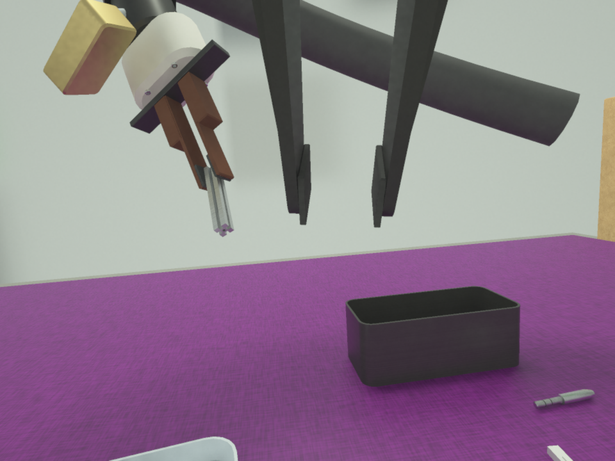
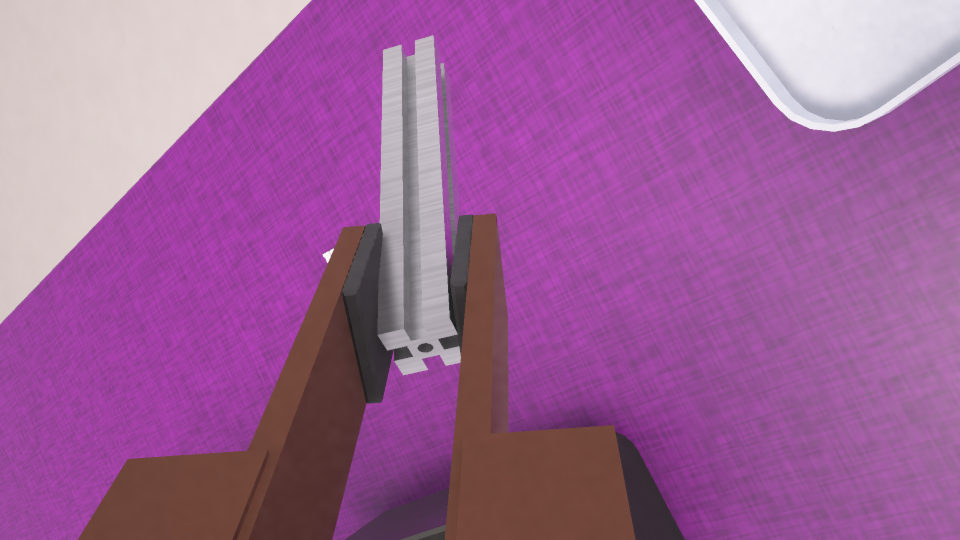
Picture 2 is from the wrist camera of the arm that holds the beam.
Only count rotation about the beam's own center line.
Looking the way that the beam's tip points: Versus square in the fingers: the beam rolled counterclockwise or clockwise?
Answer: Counterclockwise
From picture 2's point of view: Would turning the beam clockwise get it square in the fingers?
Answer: Yes
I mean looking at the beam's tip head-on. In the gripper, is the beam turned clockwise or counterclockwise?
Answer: Clockwise
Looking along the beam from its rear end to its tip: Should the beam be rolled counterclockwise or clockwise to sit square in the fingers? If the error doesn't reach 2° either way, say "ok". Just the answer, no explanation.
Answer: Clockwise
